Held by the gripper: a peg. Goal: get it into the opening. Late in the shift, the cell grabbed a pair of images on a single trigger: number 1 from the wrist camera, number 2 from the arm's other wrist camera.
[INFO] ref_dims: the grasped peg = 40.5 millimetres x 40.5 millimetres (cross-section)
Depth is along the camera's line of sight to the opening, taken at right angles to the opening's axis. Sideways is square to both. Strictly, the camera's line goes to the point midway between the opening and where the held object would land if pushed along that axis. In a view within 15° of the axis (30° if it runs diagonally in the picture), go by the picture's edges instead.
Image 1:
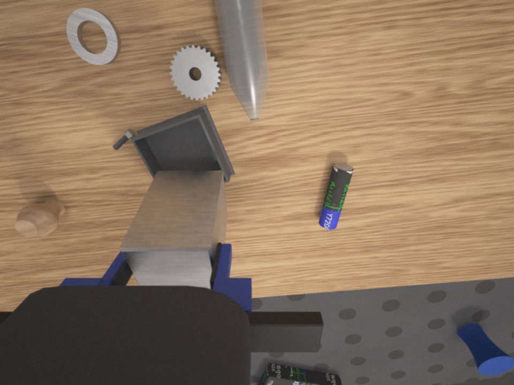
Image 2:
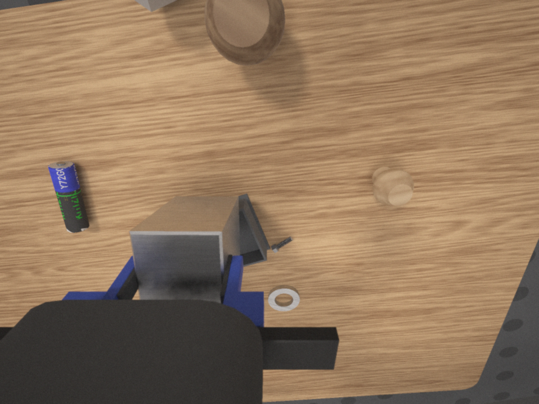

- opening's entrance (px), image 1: (181,161)
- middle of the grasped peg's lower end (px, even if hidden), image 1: (195,194)
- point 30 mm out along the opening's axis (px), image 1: (168,181)
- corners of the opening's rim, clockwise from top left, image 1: (134,141), (198,117), (226,180), (167,199)
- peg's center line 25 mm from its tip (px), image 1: (188,221)
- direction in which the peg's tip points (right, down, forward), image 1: [-0.01, -0.64, 0.77]
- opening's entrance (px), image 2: (225,244)
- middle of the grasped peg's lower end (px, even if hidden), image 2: (209,225)
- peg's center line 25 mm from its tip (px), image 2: (199,240)
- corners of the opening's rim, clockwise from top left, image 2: (183,228), (242,210), (264,259), (210,274)
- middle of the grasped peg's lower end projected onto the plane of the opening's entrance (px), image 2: (211,220)
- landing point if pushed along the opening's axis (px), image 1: (197,189)
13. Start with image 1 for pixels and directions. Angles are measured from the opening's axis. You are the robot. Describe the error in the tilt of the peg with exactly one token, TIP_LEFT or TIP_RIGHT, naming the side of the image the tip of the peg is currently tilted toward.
TIP_LEFT
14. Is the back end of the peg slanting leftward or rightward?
It slants rightward.
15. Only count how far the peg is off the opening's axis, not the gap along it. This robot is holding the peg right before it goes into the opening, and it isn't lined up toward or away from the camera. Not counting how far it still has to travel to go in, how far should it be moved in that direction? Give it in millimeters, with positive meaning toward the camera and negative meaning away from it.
+13.5 mm
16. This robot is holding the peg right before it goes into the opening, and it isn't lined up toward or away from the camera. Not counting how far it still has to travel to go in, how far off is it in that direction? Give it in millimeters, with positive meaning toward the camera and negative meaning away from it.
-13.5 mm
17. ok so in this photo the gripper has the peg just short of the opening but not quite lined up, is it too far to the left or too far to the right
too far to the right
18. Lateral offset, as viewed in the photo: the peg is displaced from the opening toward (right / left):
Right
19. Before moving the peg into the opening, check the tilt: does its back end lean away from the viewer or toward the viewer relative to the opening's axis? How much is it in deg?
away, 10°
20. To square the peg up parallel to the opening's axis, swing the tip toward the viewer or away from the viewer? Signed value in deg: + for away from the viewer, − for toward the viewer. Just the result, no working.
10
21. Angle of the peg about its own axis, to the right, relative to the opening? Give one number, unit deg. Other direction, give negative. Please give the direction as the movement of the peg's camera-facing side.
19
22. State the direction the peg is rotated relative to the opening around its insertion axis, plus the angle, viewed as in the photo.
clockwise, 19°
